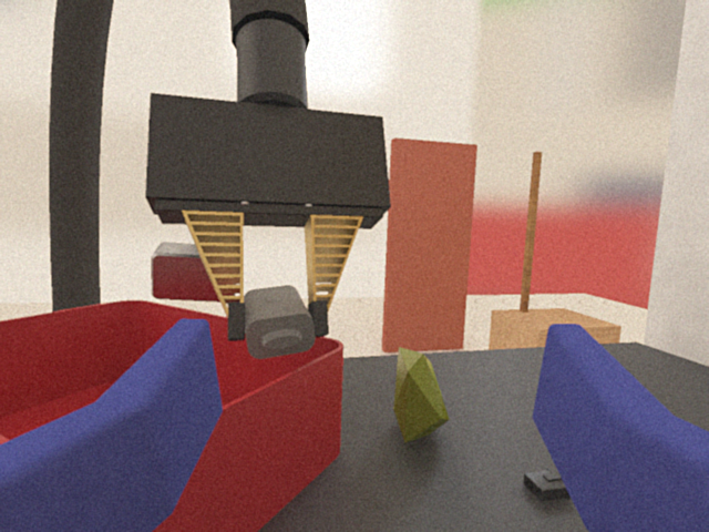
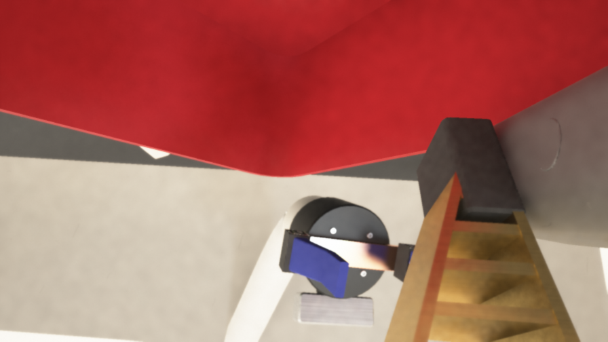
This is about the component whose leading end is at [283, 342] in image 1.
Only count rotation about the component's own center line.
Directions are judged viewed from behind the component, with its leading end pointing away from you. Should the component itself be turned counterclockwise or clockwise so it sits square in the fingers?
counterclockwise
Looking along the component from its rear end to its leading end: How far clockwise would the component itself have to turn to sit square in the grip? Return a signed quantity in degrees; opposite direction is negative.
-6.9
